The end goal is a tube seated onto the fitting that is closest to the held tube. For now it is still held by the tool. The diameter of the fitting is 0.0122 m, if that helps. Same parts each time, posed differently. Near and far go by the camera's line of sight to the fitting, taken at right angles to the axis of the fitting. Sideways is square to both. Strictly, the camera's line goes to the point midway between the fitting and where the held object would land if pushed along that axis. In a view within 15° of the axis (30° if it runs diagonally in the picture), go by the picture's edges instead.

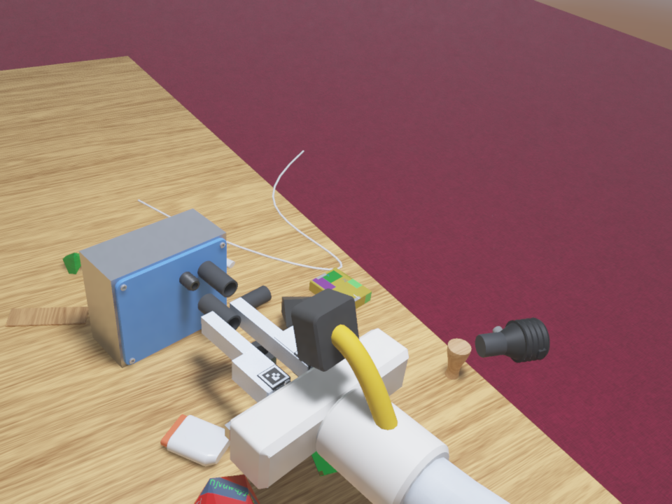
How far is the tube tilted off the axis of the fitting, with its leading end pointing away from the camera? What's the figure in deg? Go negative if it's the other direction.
0
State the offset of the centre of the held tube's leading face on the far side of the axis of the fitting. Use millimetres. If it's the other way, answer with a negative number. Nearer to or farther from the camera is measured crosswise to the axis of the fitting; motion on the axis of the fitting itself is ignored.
-2.7
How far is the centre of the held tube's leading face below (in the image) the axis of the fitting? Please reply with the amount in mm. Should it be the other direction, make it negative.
+4.3
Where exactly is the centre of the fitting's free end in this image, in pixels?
(194, 285)
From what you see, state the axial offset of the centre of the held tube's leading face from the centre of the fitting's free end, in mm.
21.6

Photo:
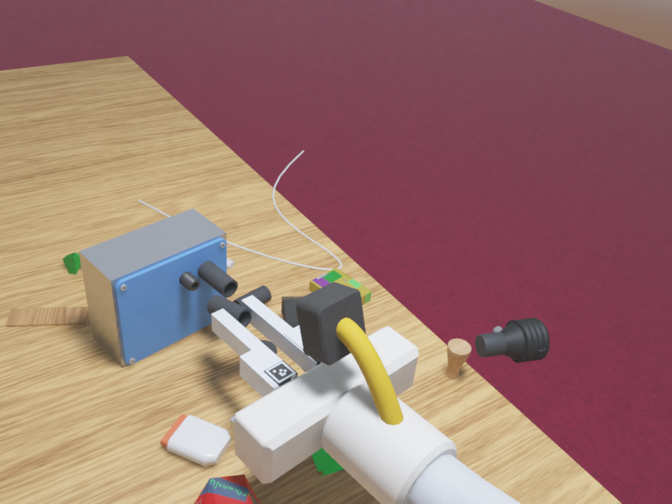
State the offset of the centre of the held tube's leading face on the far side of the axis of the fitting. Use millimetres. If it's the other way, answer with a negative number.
+1.4
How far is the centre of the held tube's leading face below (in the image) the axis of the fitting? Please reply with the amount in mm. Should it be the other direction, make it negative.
+1.1
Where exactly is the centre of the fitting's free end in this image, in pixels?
(194, 285)
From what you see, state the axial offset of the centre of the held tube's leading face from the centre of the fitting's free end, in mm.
26.7

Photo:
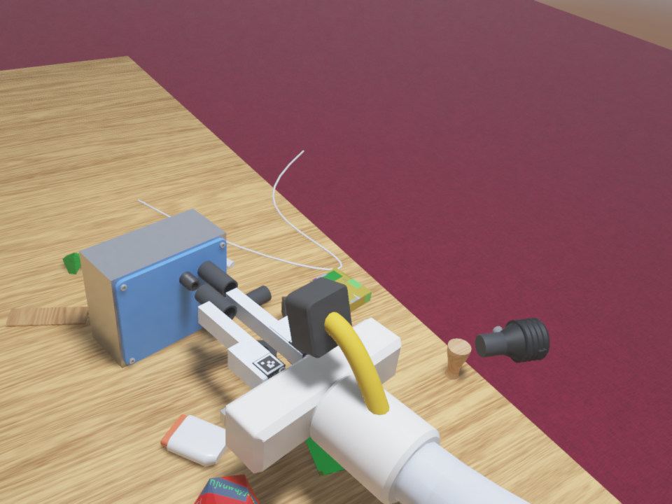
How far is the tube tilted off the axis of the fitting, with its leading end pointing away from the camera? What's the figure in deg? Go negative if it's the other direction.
0
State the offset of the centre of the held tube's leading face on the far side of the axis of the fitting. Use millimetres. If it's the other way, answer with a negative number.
0.0
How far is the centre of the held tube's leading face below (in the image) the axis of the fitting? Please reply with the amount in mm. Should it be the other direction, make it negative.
0.0
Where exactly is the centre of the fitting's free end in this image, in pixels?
(194, 285)
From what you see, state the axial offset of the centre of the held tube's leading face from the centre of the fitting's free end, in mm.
10.7

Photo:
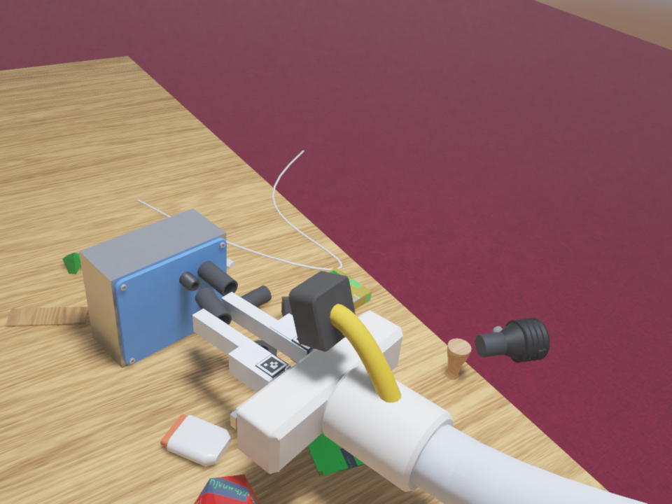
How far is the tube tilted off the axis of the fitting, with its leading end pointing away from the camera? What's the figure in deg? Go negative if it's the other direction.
+7
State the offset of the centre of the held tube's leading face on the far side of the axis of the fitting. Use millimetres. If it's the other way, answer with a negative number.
-0.9
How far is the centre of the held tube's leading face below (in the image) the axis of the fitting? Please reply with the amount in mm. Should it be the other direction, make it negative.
+1.2
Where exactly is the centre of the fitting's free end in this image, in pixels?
(194, 285)
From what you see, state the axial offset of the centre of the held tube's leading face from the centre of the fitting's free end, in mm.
14.7
